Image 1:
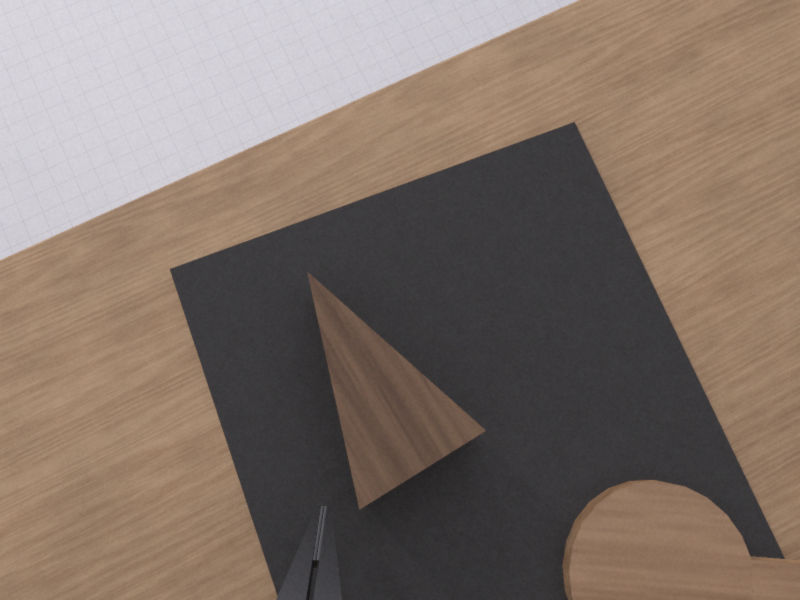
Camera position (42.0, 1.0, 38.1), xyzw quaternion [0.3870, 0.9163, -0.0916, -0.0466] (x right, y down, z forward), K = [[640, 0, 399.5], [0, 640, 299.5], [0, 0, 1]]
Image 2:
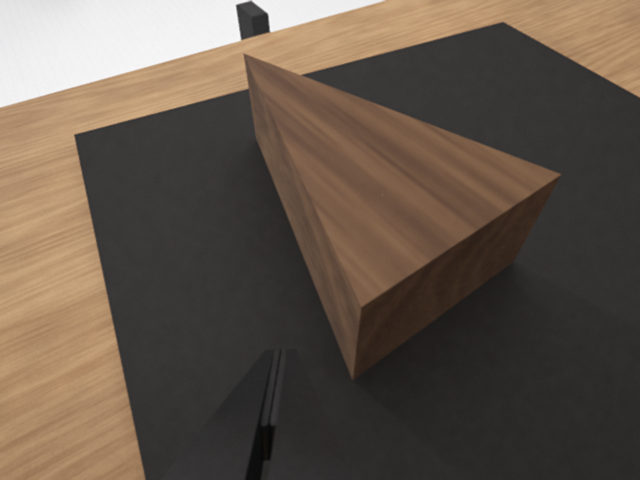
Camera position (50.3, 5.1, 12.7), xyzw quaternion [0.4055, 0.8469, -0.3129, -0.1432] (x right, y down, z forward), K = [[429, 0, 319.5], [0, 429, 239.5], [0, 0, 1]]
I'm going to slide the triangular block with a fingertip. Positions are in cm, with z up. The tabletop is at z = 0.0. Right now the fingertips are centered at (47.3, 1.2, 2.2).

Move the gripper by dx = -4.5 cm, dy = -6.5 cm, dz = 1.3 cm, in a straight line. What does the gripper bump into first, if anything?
Nothing

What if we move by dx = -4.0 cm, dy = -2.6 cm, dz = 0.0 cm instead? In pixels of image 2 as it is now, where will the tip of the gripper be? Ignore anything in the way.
(305, 224)

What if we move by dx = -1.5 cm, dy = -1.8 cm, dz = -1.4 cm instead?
(276, 311)
